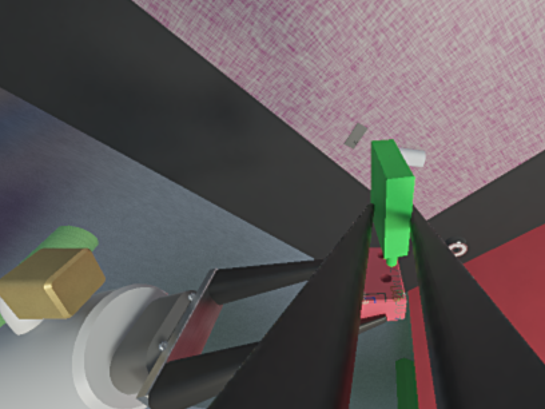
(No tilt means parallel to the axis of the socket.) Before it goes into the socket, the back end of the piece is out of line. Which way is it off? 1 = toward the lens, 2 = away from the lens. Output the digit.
1
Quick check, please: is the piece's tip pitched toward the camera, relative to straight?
No
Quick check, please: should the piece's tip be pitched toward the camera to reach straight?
Yes
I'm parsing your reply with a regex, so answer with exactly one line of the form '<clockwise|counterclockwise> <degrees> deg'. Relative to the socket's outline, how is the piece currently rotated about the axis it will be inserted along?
counterclockwise 7 deg
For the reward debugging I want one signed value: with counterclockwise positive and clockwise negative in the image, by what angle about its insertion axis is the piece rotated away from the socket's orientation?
7°
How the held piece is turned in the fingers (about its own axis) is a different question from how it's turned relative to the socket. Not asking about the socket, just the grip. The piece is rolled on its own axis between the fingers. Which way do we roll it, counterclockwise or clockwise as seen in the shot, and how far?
Clockwise, 14°
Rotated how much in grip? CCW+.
+14°
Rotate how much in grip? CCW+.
-14°
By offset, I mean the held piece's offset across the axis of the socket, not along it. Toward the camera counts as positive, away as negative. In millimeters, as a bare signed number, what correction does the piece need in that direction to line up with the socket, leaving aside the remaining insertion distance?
-3.7
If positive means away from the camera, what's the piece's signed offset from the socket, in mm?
-3.7 mm
